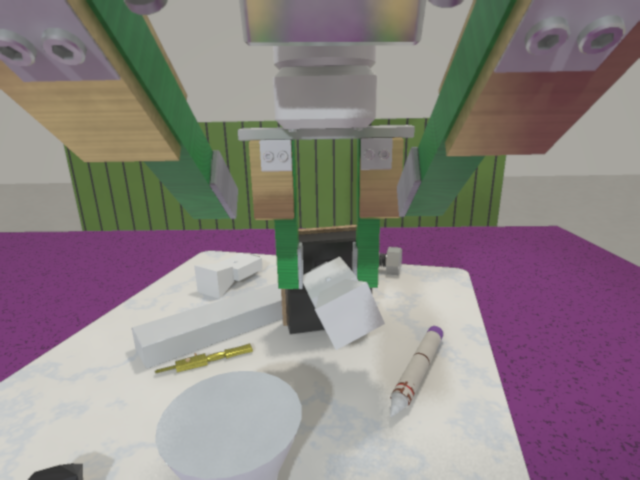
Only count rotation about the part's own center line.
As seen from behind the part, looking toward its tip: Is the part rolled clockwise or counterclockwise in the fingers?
Counterclockwise
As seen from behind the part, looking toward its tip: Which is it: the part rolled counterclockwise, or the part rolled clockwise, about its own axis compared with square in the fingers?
Counterclockwise
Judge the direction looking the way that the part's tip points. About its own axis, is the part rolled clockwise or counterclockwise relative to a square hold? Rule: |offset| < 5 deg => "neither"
Counterclockwise
